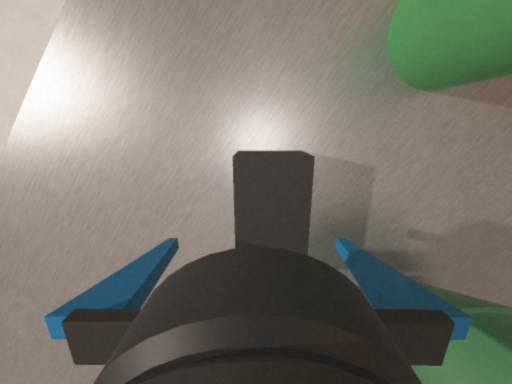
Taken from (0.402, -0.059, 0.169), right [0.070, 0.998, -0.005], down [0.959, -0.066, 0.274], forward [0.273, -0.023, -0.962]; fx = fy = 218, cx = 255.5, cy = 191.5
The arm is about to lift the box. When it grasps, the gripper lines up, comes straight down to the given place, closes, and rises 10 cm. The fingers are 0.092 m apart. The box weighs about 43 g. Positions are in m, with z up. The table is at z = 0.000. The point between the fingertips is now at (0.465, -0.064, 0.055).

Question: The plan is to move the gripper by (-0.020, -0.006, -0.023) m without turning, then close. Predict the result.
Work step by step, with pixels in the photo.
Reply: Open fingertips: (176, 199) and (315, 199)
Their height above the table: 0.032 m
Way in: clear.
The fingers overlap it by 0.009 m from their tips.
Width at the pads: 0.049 m
Once gripped, the pads press on it about 5° from head-on.
Weight: about 43 g
Center of mass: (270, 213), 0.015 m horizontally from the middle of where it's gripped
The pads can hold that.
Answer: It's held firmly, and lifts cleanly.

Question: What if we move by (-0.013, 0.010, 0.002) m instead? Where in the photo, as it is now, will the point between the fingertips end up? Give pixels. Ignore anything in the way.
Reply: (273, 222)

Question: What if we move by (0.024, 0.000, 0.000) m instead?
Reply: (259, 277)
